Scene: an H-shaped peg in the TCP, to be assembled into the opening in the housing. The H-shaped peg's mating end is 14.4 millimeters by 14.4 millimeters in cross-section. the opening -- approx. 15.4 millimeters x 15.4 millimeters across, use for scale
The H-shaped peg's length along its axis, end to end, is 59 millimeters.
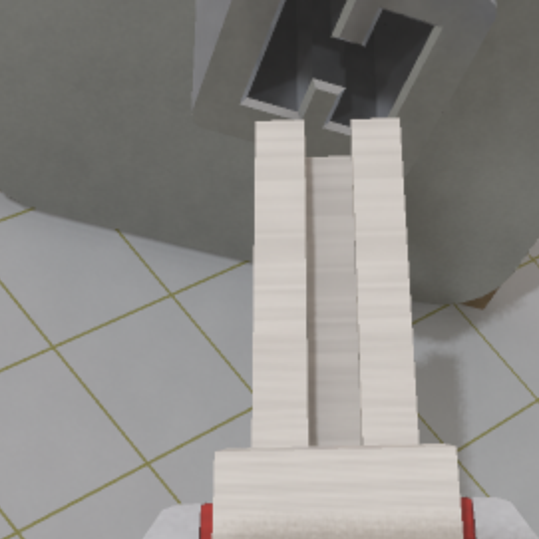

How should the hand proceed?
Twist the H-shaped peg 21 degrees clockwise, as seen from its tail end. Shift the H-shaped peg 1 mm right and 5 mm to the near side. Then slide it straight in.

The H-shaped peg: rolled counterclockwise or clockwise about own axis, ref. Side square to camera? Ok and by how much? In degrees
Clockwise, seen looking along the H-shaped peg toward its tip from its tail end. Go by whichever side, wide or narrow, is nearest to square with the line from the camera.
0 degrees
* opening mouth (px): (338, 66)
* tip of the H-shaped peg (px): (328, 173)
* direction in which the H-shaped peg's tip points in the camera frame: [-0.03, -0.88, 0.47]
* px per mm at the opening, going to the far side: 7.8
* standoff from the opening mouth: 11 mm
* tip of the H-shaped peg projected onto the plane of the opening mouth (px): (327, 101)
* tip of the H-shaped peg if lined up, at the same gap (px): (340, 139)
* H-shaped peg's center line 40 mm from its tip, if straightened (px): (336, 496)
